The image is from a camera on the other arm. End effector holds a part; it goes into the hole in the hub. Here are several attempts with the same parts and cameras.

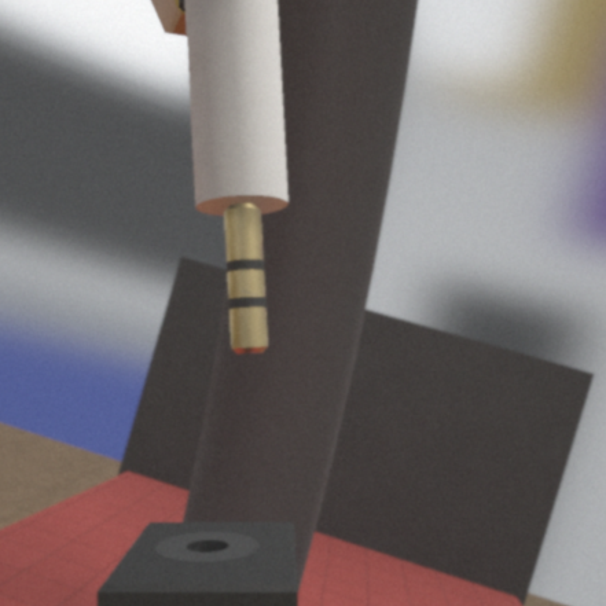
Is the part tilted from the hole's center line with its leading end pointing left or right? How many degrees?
3 deg right
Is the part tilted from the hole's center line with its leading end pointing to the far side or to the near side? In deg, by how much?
1 deg to the near side
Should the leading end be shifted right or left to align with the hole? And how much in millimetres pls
3.8 mm left
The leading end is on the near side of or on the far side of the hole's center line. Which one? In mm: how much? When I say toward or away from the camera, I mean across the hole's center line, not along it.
6.0 mm to the far side
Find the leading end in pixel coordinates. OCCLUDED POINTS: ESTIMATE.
(250, 353)
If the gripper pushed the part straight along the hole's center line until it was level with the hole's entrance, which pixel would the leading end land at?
(250, 527)
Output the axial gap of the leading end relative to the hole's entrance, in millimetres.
16.7

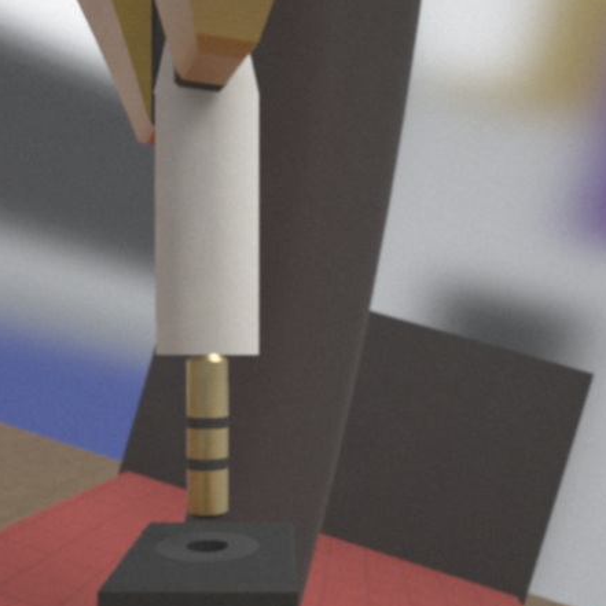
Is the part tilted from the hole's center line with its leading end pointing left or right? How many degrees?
0 deg
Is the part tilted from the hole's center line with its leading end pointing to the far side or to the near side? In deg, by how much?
0 deg
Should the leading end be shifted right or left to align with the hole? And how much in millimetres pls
0.0 mm
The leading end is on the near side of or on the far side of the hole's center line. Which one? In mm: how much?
0.0 mm
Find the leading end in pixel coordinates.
(207, 516)
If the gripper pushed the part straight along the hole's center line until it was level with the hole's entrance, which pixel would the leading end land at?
(207, 546)
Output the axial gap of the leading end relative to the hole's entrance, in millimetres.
2.6

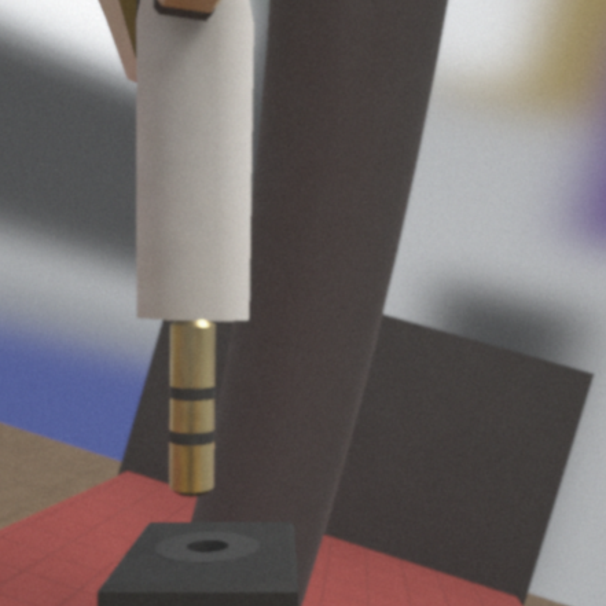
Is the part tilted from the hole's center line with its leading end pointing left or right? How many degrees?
1 deg left
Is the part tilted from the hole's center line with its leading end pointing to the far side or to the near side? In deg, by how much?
4 deg to the far side
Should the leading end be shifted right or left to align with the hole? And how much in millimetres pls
1.3 mm right
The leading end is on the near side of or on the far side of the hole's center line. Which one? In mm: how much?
4.0 mm to the near side
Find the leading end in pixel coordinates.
(191, 492)
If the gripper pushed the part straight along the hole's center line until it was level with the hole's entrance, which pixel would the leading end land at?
(191, 561)
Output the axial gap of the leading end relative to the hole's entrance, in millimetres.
5.5

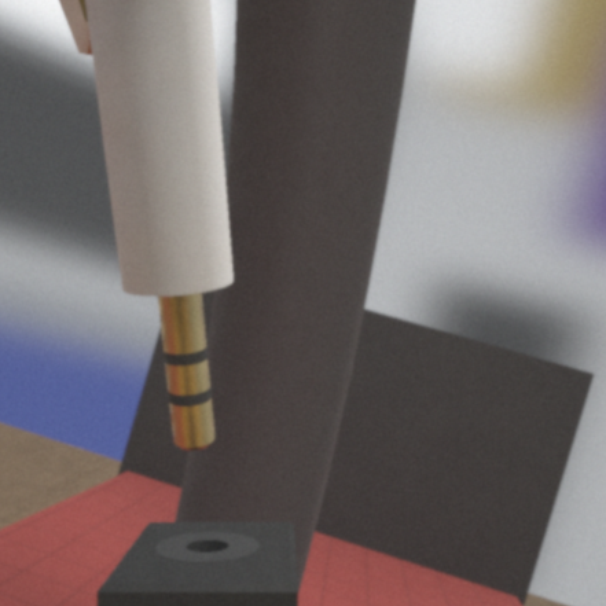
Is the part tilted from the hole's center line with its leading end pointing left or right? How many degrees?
5 deg right
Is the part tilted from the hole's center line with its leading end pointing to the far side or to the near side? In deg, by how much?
16 deg to the far side
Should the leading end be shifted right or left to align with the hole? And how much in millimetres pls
1.1 mm right
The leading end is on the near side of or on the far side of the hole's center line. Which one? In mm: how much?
0.2 mm to the near side
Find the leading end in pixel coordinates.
(195, 444)
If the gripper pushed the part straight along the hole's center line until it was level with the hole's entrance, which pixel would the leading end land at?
(195, 547)
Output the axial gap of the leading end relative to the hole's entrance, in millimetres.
8.9

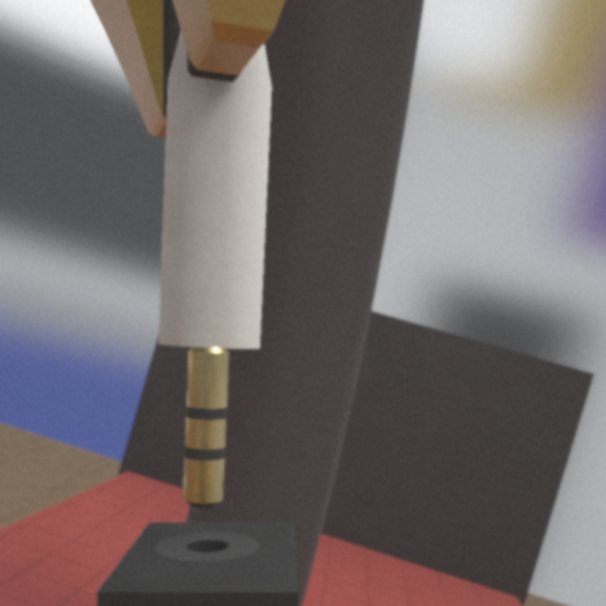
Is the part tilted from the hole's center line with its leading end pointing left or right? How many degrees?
2 deg left
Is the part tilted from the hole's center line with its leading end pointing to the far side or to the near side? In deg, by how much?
2 deg to the far side
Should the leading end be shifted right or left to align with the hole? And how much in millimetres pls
0.4 mm right
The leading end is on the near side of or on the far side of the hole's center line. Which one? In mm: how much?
1.3 mm to the far side
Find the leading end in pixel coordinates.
(202, 503)
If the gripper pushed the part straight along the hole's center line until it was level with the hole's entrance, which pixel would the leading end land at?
(202, 542)
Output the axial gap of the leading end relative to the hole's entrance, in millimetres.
3.4

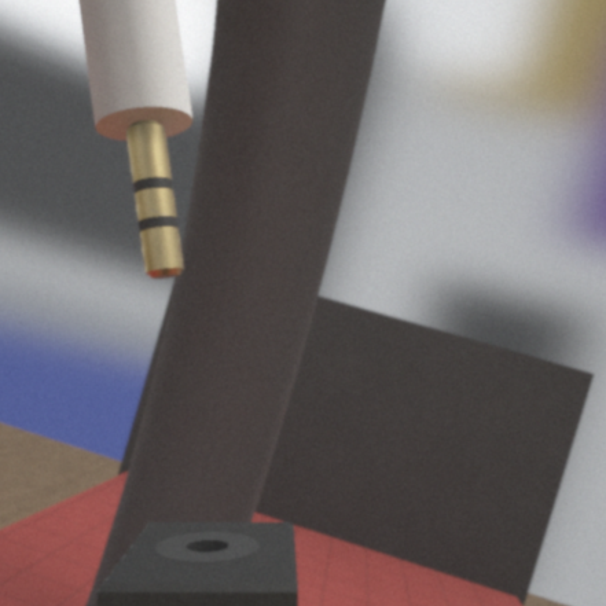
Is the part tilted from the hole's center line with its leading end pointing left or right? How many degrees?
8 deg right
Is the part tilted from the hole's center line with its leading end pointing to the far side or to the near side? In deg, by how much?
2 deg to the near side
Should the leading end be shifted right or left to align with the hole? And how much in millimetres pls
3.7 mm right
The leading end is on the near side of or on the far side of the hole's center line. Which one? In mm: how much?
4.4 mm to the far side
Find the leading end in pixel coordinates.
(165, 276)
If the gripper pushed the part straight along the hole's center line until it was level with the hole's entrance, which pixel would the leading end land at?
(166, 534)
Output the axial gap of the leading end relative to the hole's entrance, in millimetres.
23.7

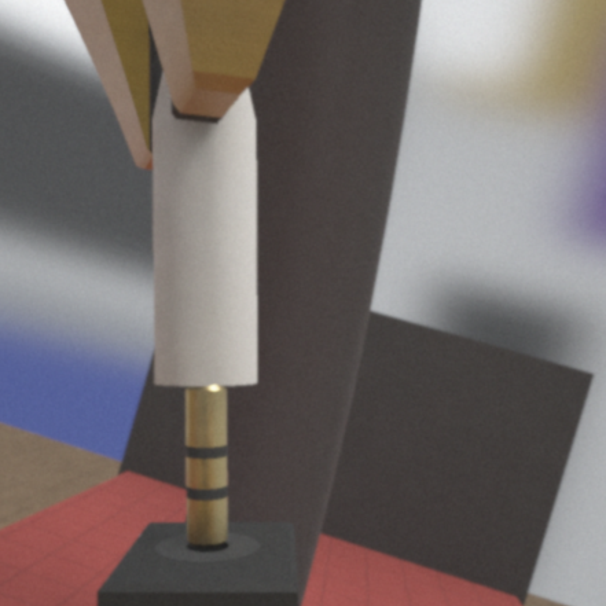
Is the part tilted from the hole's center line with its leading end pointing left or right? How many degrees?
0 deg
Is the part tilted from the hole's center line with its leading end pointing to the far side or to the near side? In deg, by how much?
0 deg
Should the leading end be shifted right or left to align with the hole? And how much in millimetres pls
0.0 mm
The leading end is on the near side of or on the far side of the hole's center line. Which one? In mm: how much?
0.0 mm
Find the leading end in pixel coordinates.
(207, 544)
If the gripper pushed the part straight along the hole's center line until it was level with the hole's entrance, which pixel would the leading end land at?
(207, 546)
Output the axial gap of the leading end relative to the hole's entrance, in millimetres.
0.2

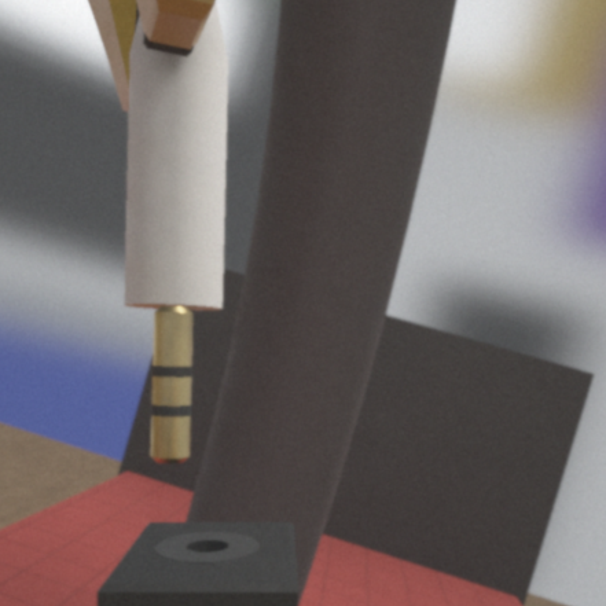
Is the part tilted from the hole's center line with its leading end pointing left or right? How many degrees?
1 deg left
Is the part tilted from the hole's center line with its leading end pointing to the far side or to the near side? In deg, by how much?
0 deg
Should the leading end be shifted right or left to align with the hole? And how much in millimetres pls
3.3 mm right
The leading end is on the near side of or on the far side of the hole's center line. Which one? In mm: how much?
3.6 mm to the far side
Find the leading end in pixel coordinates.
(170, 461)
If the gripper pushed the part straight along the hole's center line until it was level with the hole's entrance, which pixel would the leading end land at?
(170, 536)
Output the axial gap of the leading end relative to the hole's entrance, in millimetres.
6.9
